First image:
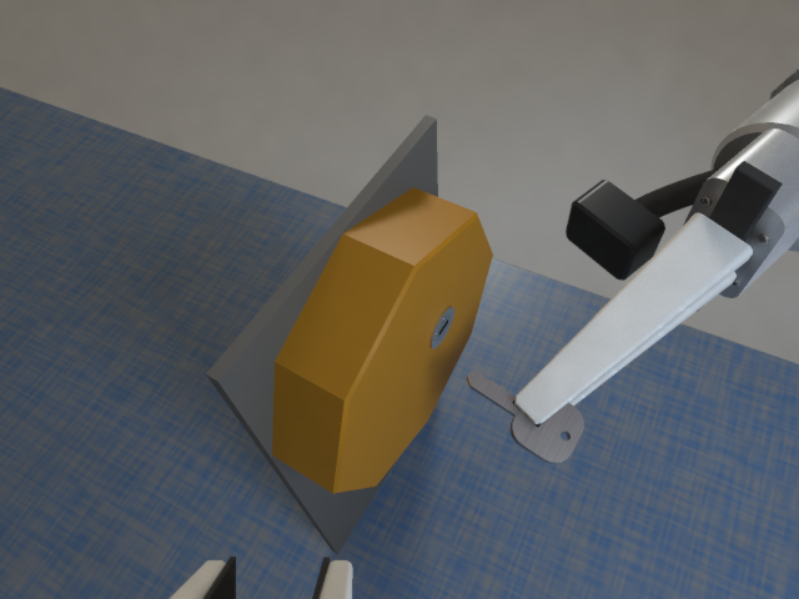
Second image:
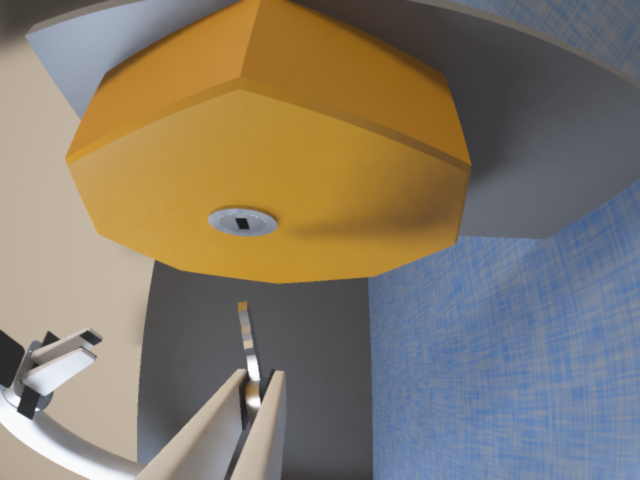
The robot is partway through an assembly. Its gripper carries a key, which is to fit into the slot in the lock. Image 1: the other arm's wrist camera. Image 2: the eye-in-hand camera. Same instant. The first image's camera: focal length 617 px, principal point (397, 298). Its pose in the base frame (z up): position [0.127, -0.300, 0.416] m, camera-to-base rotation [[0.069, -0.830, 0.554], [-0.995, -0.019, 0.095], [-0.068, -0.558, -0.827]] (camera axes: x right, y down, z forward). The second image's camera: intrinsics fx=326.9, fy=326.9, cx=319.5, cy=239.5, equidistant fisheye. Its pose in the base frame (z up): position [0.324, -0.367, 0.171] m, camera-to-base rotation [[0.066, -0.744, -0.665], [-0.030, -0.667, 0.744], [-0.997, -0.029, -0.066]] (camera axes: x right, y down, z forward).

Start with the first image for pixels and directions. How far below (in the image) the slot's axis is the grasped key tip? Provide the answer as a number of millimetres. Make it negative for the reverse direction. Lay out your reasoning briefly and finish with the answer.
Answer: Tip at (468, 374), slot at (443, 328)
Gap along the axis ≈ 20.1 mm
Pushed straight in, it lands at (425, 353)
Its miss has a component of 30.6 px toward the bottom of the picture
Scale that way ≈ 2.35 px/mm
Offset = 30.6 / 2.35 = 13.0 mm
Final answer: 13.0

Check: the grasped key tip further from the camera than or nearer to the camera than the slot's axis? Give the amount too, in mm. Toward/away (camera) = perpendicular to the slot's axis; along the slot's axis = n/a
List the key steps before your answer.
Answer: The first image: tip at (468, 374), slot at (443, 328)
The second image: tip at (243, 302), slot at (242, 223)
Let g be the gap along the axis, d the offset away from the first image's camera, and s the offset downward in the first image
s ≈ 13.0 mm
In the first image it looks 17.5 mm out along the axis: 0.97 g + 0.26 d - 0.01 s = 17.5
In the second image it looks 2.2 mm across the axis (right is positive): 0.8 d + 0.6 s = 2.2
Solving: g = 20.1 mm, d = -7.0 mm
Final answer: 7.0 mm nearer

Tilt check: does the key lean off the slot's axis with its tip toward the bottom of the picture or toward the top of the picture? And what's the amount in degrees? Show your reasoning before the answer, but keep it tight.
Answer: Tip at (468, 374)
30 mm back along its center line: (532, 416)
If it were straight, that would be at (536, 408)
The difference has a component of 8.9 px toward the bottom of the picture
At about 2.53 px/mm, that's 8.9 / 2.53 = 3.5 mm
Its tail end leans asin(3.5 / 30) = 7° that way, so its tip points toward the top of the picture
Final answer: 7° up

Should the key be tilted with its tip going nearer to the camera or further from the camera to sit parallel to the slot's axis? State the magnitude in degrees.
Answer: 10° further

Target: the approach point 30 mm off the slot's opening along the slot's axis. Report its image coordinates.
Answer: (506, 358)

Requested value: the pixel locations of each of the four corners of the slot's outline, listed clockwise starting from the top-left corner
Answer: (447, 318), (447, 322), (438, 337), (438, 333)

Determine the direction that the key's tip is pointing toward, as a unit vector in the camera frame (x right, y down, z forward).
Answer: [-0.83, -0.53, 0.17]

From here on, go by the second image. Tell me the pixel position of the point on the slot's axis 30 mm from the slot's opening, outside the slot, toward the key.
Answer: (234, 330)

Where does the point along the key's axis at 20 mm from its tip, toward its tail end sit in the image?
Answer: (254, 365)

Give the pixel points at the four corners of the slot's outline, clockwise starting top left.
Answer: (234, 217), (246, 218), (250, 229), (239, 229)

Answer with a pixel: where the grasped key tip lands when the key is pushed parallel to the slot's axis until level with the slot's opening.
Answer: (247, 241)

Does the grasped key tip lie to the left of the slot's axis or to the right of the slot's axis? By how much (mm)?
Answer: 2.0 mm right
